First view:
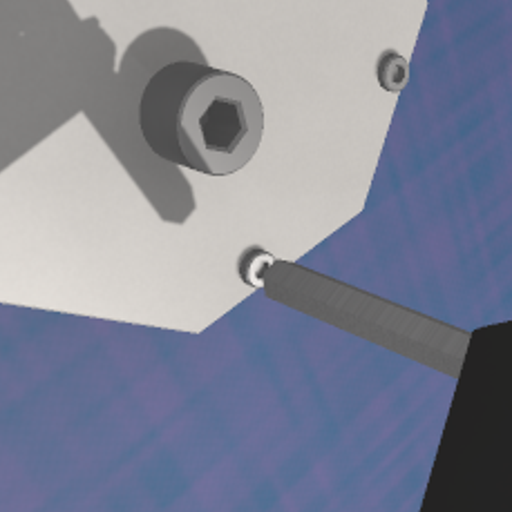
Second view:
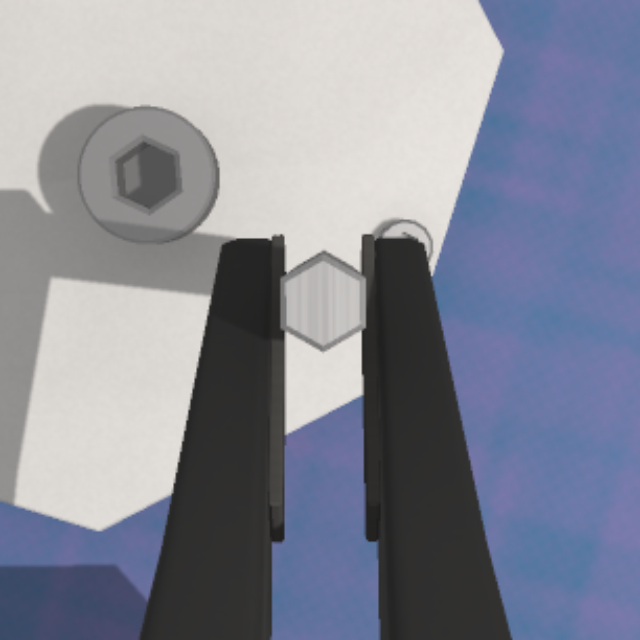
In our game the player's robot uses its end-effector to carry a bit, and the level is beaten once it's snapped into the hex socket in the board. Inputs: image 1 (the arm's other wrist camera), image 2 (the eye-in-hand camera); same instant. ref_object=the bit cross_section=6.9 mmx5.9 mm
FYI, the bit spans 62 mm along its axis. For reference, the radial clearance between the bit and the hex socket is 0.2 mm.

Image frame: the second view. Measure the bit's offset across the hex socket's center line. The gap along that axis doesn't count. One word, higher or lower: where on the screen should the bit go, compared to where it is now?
higher
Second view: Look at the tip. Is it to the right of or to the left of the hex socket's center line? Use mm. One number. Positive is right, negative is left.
19.3
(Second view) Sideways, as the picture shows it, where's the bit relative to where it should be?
Too far right
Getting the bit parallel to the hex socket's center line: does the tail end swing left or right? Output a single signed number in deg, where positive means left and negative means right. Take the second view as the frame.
0.0
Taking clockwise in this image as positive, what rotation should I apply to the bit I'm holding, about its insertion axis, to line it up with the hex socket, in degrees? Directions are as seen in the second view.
-4.7°
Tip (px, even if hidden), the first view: [277, 278]
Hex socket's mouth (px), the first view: [223, 125]
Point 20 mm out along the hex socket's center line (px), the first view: [318, 154]
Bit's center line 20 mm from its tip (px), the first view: [370, 316]
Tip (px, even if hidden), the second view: [324, 282]
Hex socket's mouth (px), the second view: [145, 174]
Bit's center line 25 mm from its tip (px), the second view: [323, 289]
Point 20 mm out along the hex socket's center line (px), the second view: [124, 166]
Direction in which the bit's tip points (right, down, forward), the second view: [-0.03, -0.03, 1.00]
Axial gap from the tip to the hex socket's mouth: 7.0 mm
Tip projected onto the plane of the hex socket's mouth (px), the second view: [324, 281]
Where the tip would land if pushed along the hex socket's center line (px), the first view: [247, 266]
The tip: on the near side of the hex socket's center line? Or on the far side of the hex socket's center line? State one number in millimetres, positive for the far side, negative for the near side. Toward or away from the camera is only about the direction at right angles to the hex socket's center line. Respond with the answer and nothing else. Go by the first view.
12.6
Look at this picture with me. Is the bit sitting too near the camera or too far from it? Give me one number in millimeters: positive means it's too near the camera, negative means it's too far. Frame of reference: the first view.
-12.6 mm
